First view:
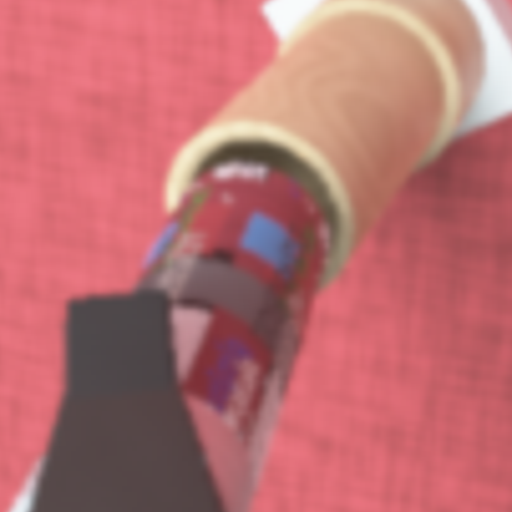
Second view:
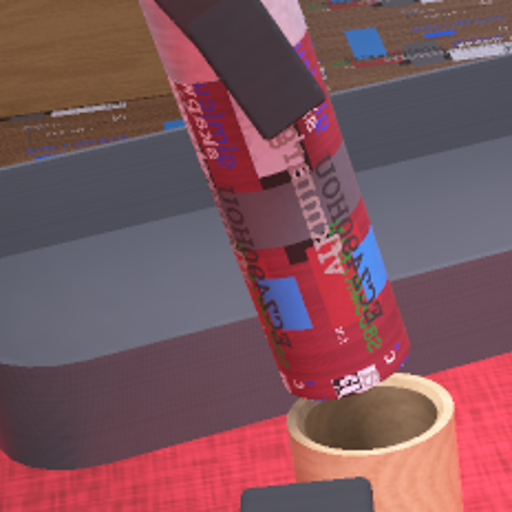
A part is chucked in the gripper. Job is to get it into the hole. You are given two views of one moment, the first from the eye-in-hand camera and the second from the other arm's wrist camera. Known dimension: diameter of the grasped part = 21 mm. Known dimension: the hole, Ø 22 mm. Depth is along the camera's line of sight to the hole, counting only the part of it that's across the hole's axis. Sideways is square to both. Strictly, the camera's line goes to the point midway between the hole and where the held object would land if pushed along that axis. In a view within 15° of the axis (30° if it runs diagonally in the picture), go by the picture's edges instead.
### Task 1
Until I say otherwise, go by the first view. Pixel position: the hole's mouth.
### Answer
[258, 215]

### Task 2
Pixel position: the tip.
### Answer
[249, 237]

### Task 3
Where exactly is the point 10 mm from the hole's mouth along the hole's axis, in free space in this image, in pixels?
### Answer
[231, 247]

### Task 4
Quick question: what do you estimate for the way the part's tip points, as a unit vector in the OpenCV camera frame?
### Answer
[0.19, -0.44, 0.88]

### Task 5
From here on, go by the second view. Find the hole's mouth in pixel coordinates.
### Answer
[370, 412]

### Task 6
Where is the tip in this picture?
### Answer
[347, 363]

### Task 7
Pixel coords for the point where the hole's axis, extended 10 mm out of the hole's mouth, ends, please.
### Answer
[363, 358]

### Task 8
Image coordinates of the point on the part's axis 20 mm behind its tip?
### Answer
[308, 255]

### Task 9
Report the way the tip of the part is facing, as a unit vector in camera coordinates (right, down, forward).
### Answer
[0.26, 0.77, 0.58]

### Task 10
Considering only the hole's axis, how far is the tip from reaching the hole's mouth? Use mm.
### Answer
10.7 mm

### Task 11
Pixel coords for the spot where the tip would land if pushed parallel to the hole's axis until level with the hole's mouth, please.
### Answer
[354, 422]

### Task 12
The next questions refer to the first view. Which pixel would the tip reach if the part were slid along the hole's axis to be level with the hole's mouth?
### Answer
[278, 203]

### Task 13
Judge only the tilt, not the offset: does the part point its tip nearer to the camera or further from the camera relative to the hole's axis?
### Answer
Further

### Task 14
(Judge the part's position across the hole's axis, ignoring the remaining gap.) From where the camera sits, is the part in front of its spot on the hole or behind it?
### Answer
in front

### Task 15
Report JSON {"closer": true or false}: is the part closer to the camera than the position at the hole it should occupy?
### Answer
{"closer": true}
